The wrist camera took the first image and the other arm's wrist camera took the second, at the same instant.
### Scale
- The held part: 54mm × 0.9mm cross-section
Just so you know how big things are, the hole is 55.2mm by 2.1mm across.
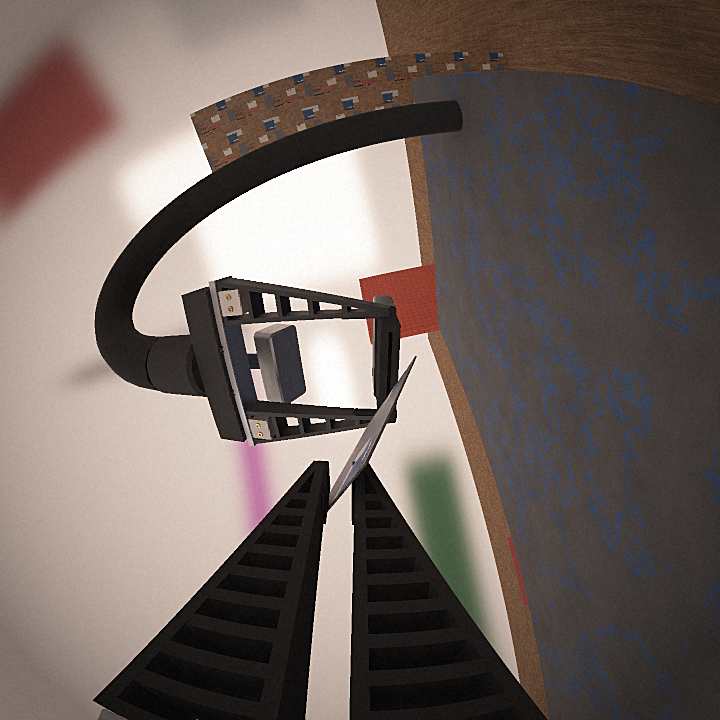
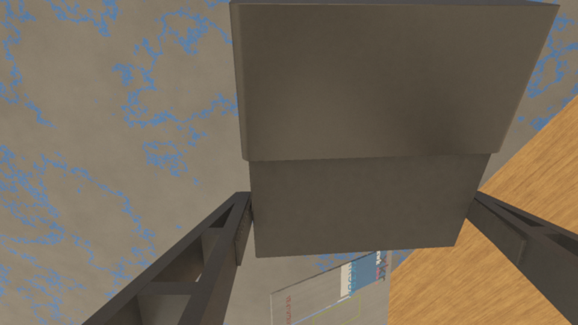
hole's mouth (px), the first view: [388, 377]
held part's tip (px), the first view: [390, 393]
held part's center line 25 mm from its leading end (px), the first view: [378, 416]
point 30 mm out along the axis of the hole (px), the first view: [393, 403]
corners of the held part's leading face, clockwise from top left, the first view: [414, 357], [415, 358], [370, 424], [368, 423]
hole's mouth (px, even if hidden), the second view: [353, 239]
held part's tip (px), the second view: [338, 266]
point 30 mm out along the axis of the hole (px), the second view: [344, 296]
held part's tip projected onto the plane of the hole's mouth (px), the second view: [342, 240]
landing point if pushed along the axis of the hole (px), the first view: [388, 383]
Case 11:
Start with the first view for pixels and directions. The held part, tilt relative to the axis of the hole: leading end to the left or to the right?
right
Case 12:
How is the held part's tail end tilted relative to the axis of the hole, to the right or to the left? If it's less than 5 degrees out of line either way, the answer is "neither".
left
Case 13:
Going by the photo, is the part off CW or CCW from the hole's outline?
It's off 28° CW.
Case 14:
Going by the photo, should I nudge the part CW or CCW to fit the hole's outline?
Nudge it 28° CCW.
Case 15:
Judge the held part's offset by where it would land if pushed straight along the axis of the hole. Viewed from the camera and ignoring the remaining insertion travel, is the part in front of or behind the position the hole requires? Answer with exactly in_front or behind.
behind
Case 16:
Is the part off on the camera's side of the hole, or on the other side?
the other side
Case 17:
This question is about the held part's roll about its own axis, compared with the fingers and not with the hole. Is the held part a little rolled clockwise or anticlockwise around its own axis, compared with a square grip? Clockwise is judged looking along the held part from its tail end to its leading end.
clockwise
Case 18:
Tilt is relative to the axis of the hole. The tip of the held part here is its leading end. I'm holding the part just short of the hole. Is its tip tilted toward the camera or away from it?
Away from the camera.
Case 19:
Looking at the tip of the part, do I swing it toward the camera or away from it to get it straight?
Toward
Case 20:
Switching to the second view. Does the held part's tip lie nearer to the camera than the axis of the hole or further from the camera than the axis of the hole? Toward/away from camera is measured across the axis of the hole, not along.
nearer
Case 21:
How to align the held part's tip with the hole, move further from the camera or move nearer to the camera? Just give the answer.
further
